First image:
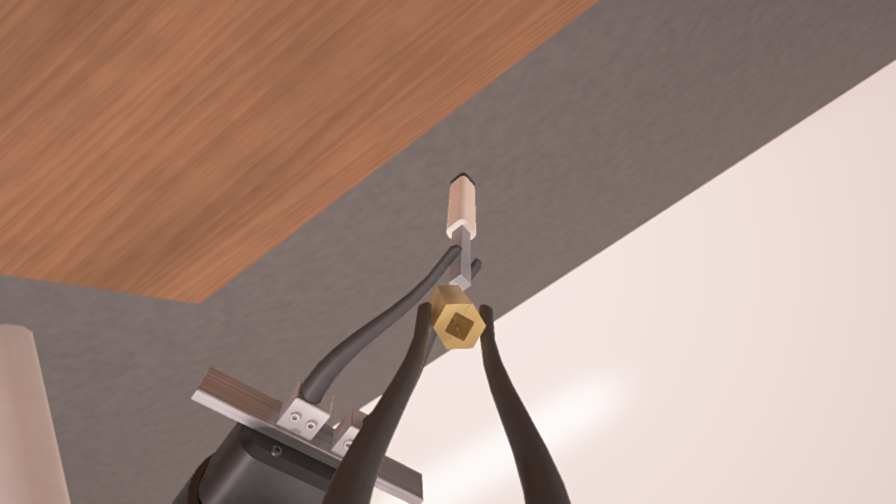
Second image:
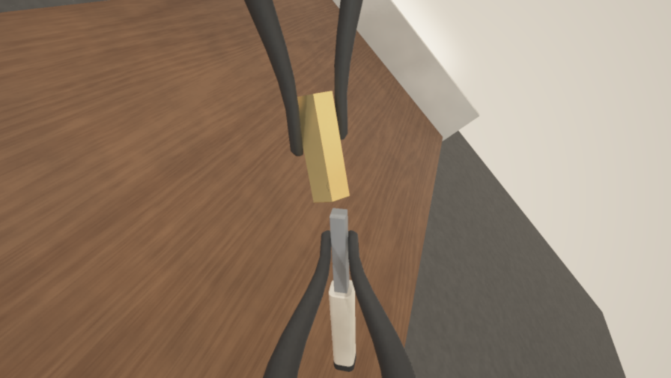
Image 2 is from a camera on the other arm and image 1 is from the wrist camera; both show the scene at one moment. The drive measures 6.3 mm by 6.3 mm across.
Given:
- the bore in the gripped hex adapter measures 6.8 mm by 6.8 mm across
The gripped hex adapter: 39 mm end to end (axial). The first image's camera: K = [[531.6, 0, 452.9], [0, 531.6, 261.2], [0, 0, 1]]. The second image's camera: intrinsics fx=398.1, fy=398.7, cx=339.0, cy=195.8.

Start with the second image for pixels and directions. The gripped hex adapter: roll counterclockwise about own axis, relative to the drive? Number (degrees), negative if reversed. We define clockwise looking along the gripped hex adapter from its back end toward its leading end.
19
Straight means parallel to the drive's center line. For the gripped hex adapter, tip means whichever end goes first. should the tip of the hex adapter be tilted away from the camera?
yes
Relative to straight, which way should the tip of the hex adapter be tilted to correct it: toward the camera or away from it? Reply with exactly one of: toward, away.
away
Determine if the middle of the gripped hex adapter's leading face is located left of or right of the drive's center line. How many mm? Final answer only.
left, 2.7 mm
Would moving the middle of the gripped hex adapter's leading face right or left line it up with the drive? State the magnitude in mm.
right, 2.7 mm
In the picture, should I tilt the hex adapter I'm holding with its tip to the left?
Yes
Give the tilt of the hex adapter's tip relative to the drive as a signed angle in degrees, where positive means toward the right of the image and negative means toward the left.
+7°
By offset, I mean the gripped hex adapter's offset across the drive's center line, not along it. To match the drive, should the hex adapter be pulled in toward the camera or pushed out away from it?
Pushed out
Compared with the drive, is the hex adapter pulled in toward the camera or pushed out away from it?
Pulled in
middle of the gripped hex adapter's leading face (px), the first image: (447, 303)
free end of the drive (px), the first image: (459, 284)
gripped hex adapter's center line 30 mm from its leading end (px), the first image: (456, 320)
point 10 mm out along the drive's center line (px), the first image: (459, 297)
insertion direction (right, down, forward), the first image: [0.02, -0.48, 0.88]
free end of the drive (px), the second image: (338, 213)
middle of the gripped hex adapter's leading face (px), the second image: (331, 197)
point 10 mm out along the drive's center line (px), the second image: (337, 193)
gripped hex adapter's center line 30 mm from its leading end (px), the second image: (317, 118)
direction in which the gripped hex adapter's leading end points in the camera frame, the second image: [0.17, 0.96, 0.24]
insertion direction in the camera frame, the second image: [0.03, 0.80, 0.60]
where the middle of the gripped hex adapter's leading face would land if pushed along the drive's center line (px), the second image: (332, 220)
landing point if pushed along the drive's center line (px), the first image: (448, 287)
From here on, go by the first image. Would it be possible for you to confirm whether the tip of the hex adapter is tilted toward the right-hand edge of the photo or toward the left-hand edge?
It is tilted toward the left-hand edge.
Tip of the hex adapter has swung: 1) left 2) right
1
